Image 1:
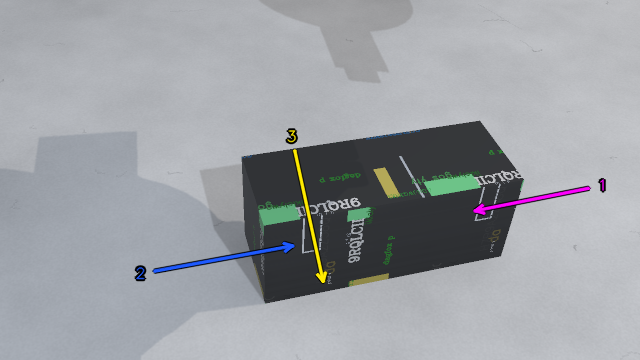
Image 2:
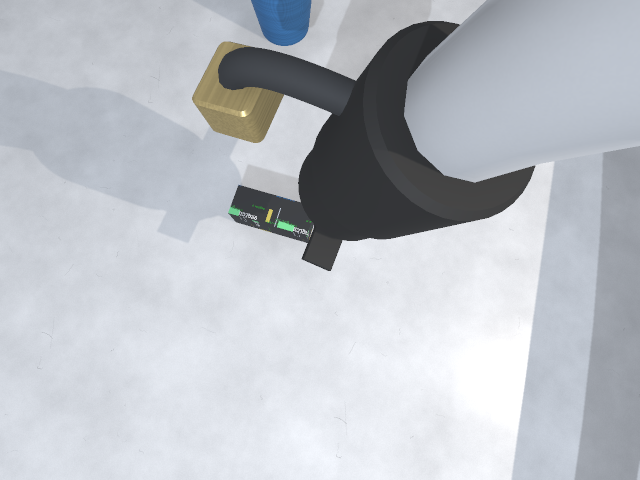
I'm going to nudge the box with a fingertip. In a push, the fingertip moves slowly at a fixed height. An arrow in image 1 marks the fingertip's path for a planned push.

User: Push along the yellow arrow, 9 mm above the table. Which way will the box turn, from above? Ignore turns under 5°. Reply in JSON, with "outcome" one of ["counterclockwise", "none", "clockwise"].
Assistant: {"outcome": "counterclockwise"}
